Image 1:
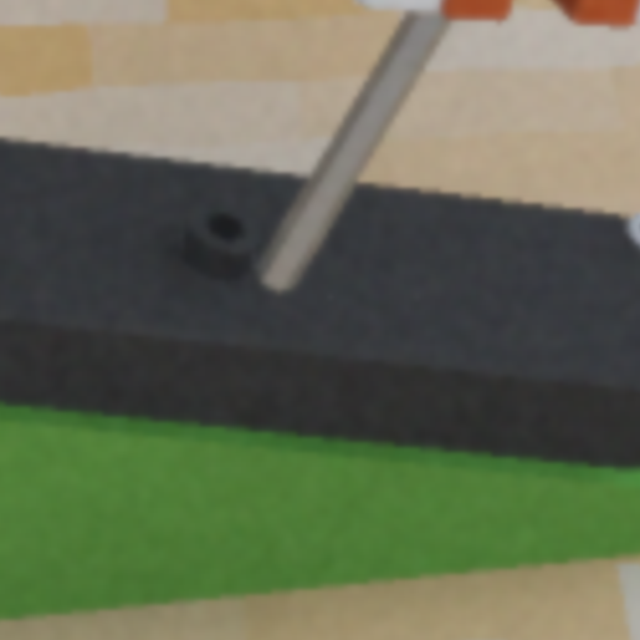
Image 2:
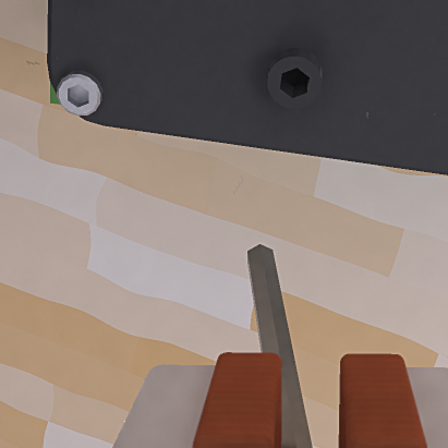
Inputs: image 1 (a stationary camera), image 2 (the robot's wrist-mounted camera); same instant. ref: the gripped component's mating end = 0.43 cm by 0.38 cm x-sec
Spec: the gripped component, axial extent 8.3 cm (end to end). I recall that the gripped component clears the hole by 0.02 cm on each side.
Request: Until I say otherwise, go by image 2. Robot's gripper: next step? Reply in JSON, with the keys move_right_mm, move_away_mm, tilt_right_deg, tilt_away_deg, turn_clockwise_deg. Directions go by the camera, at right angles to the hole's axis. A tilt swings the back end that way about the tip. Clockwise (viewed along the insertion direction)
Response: {"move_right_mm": 2.6, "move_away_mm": -22.4, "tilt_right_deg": -8, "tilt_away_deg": 0, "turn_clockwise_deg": 8}
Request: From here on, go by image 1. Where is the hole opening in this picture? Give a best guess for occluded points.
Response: [226, 227]
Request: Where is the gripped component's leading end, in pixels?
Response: [274, 278]
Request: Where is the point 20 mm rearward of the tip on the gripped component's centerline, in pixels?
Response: [358, 137]
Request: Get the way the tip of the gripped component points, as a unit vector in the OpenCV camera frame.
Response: [-0.39, 0.74, 0.55]
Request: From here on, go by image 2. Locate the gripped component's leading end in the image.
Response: [259, 255]
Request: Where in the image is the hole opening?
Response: [294, 83]
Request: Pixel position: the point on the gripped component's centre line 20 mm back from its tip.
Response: [273, 332]
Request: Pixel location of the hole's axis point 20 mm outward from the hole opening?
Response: [290, 132]
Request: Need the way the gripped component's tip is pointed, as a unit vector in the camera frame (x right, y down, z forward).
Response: [-0.14, -0.50, 0.85]
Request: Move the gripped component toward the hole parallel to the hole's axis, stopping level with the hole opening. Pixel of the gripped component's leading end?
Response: [264, 215]
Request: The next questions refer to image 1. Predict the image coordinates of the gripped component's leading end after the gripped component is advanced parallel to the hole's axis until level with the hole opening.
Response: [238, 372]
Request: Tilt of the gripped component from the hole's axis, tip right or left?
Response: Left
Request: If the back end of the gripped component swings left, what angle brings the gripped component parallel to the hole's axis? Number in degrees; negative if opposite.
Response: 8
